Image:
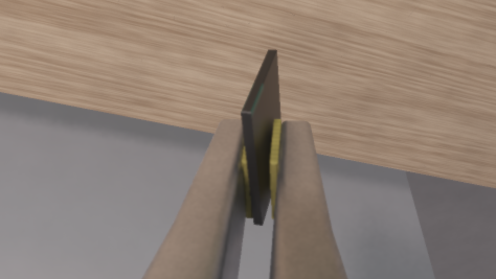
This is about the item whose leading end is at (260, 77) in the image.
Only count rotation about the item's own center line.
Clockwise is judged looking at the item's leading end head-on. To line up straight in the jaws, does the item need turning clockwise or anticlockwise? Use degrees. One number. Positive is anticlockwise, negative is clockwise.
9
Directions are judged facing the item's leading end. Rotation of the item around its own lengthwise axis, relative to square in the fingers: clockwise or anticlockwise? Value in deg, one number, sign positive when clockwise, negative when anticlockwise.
9
